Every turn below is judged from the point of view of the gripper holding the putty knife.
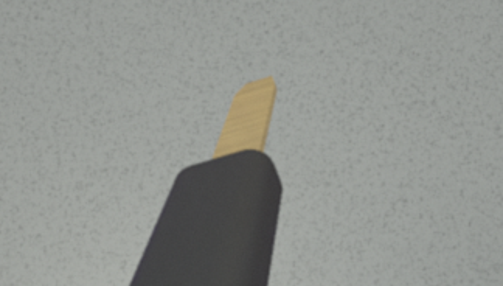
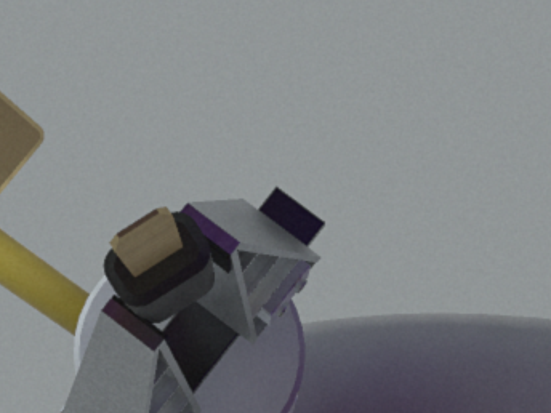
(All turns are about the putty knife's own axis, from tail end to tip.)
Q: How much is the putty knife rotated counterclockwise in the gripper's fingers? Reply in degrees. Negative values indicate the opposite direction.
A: 20
